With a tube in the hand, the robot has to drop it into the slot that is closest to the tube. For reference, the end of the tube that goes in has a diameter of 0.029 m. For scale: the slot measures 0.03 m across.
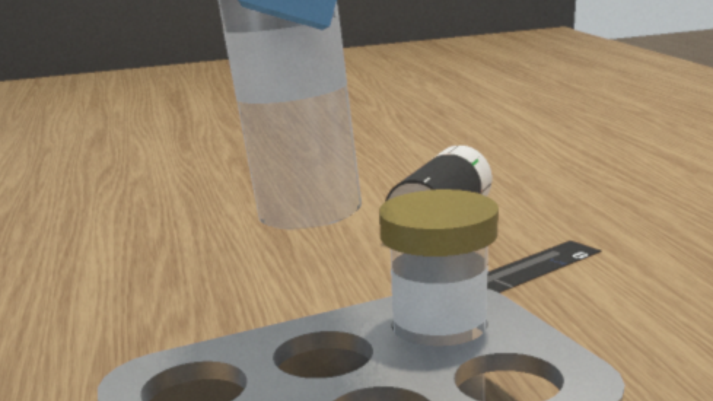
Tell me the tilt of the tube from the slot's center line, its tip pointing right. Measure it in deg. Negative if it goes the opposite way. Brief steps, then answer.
Tip at (310, 213)
50 mm back along its center line: (280, 21)
If it were straight, that would be at (294, 20)
The difference has a component of 13.4 px left
At about 4.0 px/mm, that's 13.4 / 4.0 = 3.4 mm
Its top leans asin(3.4 / 50) = 4° that way, so its tip points right
Answer: 4
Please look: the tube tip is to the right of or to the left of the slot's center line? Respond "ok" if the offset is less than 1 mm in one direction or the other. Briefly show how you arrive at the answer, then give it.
Tip at (310, 213), slot at (323, 353)
Gap along the axis ≈ 42.0 mm
Pushed straight in, it lands at (322, 346)
Its miss has a component of 0.3 px left
Scale that way ≈ 3.34 px/mm
Offset = 0.3 / 3.34 = 0.1 mm
Answer: ok
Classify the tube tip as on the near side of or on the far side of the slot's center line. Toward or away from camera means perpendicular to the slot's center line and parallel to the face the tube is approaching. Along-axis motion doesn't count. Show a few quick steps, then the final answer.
Tip at (310, 213), slot at (323, 353)
Gap along the axis ≈ 42.0 mm
Pushed straight in, it lands at (322, 346)
Its miss has a component of 6.7 px to the far side
Scale that way ≈ 1.55 px/mm
Offset = 6.7 / 1.55 = 4.3 mm
Answer: far side
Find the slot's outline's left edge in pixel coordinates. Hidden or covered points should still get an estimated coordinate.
(272, 357)
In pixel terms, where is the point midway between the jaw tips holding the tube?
(281, 8)
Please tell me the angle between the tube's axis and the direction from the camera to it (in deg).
73 degrees
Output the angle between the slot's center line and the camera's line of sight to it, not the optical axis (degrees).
62 degrees
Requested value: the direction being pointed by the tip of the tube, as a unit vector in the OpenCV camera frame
[0.12, 0.87, 0.47]
